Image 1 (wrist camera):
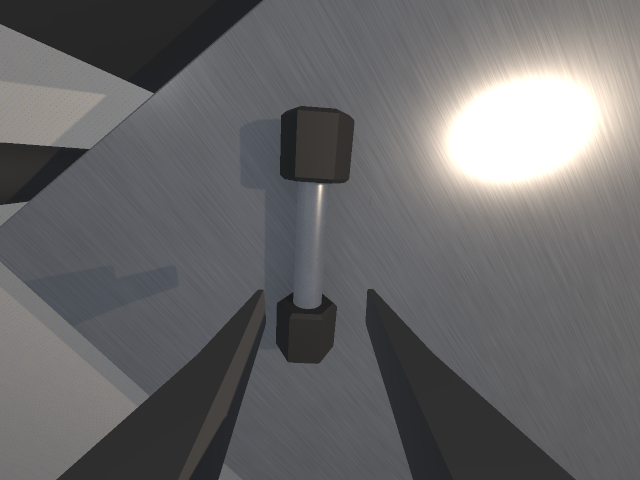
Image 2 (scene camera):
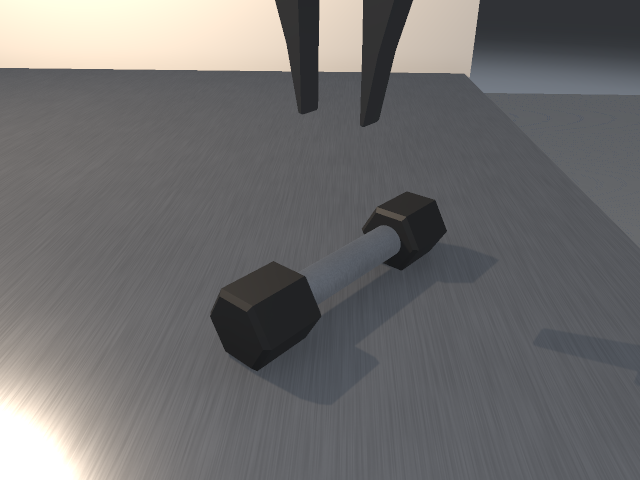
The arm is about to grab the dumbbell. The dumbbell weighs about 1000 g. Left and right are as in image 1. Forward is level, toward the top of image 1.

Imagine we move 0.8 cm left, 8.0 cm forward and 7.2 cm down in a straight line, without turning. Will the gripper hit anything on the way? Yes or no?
No
